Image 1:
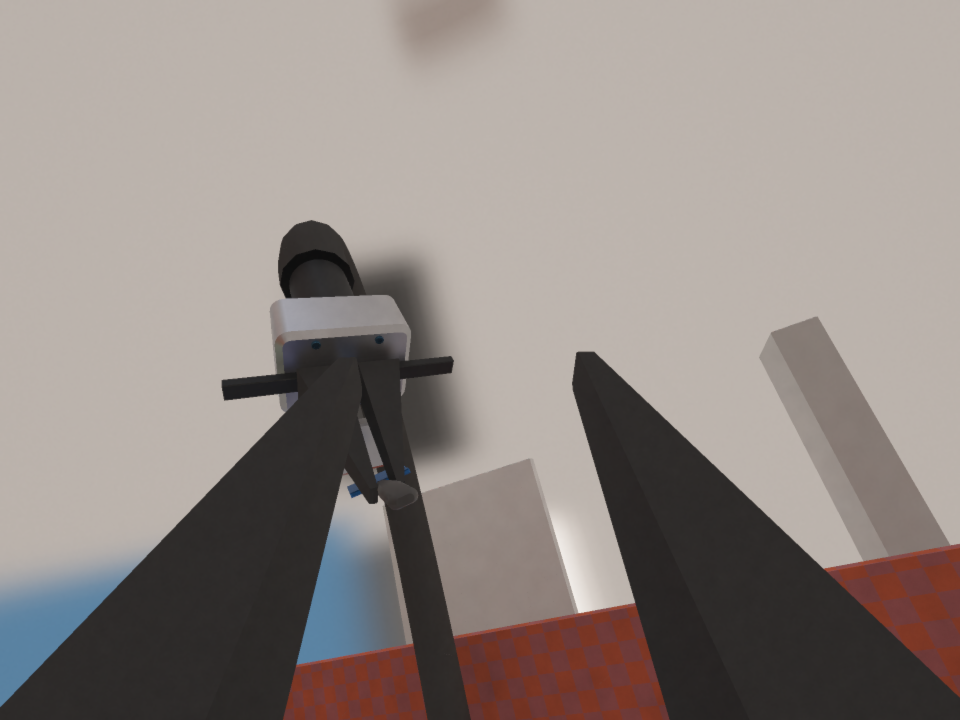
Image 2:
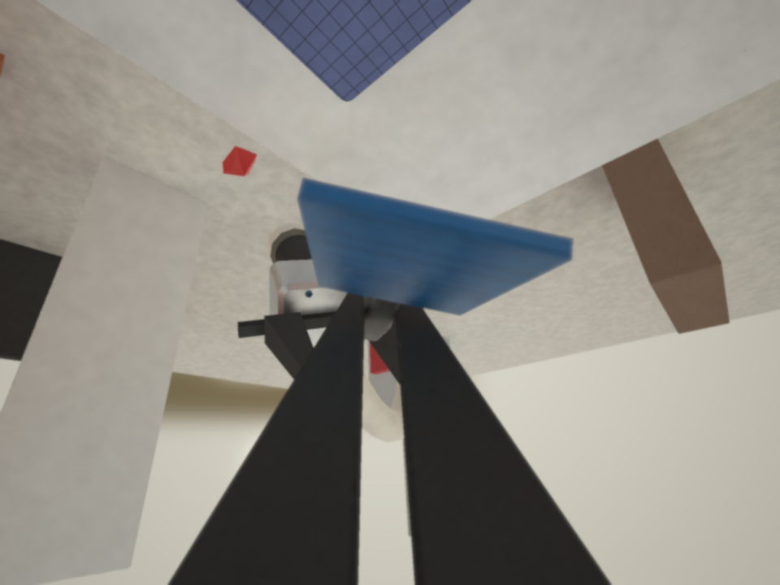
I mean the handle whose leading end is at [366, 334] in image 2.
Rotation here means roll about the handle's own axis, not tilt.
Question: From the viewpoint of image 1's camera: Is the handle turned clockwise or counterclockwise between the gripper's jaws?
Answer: Counterclockwise
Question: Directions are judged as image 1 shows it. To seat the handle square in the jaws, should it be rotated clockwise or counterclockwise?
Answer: Clockwise
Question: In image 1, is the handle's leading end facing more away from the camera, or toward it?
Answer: Toward
